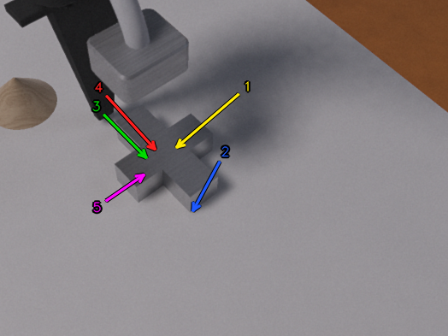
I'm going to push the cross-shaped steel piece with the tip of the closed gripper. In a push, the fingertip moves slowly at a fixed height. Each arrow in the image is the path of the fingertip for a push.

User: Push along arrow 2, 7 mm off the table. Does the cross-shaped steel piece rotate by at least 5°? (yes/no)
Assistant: yes
